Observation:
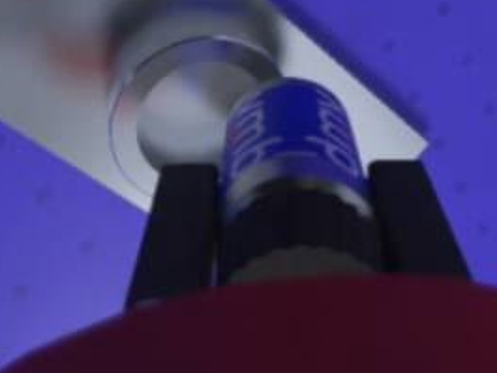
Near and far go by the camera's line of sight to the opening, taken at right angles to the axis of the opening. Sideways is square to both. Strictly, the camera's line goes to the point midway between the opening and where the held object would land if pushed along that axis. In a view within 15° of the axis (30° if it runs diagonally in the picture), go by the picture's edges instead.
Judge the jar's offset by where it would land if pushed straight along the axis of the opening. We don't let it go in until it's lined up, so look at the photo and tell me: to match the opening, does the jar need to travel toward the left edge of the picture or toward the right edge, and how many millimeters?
Toward the left edge, 14.3 mm

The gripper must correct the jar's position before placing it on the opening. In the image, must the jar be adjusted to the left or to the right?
To the left

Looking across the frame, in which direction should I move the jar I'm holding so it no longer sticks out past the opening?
To the left.

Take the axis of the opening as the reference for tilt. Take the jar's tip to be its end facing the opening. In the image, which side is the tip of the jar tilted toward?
Right

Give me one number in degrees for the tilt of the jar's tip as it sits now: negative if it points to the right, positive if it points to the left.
-14°
